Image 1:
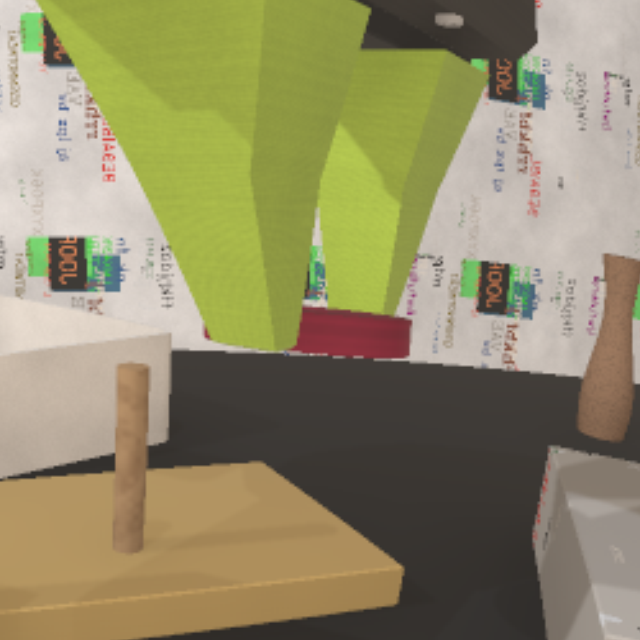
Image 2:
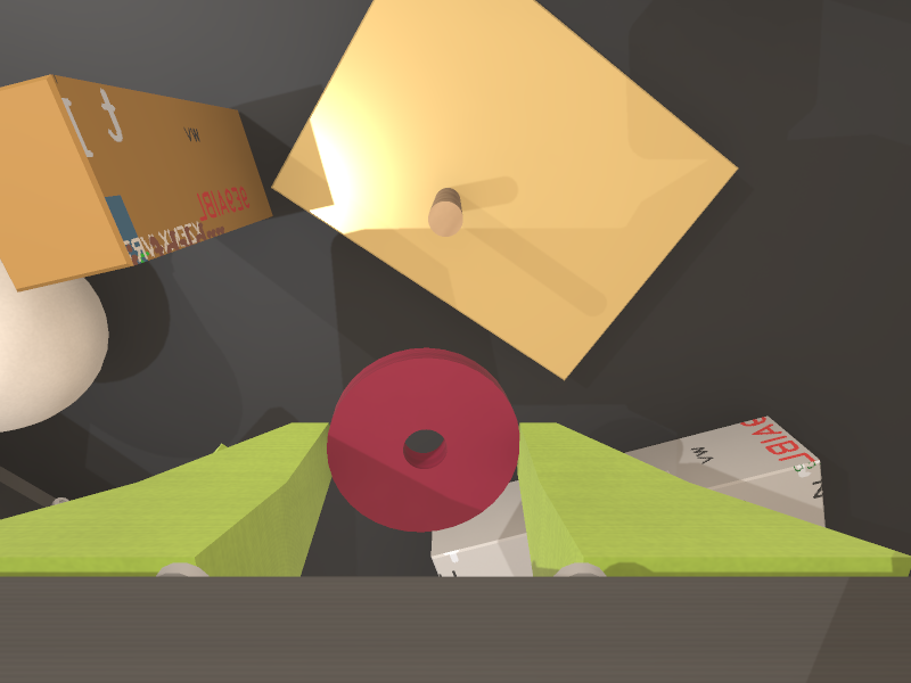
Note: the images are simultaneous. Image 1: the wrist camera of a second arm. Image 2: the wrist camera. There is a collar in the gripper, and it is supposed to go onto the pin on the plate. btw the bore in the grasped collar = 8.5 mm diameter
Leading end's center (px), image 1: [306, 345]
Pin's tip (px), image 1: [133, 366]
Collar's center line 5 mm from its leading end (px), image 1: [307, 317]
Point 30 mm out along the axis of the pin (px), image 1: [134, 223]
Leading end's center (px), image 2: [423, 434]
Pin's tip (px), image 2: [445, 219]
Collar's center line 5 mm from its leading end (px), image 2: [424, 446]
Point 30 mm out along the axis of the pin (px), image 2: [442, 244]
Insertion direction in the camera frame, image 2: [-0.01, -0.34, 0.94]
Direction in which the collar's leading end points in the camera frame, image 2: [-0.10, -0.29, 0.95]
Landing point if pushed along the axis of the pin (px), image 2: [426, 408]
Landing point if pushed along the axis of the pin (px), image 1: [301, 407]

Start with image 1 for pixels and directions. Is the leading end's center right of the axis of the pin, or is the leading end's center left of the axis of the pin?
Right

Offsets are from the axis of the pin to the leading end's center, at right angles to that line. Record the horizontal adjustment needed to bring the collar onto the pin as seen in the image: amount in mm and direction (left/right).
33.2 mm left

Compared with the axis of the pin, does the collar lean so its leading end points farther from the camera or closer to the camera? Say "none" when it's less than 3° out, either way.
Closer

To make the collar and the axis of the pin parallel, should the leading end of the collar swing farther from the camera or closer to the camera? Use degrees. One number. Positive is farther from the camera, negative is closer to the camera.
6.1

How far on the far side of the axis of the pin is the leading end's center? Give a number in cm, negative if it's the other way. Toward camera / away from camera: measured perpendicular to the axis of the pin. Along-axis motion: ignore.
-2.54

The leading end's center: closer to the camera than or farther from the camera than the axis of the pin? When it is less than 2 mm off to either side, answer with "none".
Closer

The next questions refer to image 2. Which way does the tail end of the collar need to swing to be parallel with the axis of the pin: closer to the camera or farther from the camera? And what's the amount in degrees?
Farther, 3.5°

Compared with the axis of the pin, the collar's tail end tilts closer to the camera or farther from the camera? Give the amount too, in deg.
Closer, 3.5°
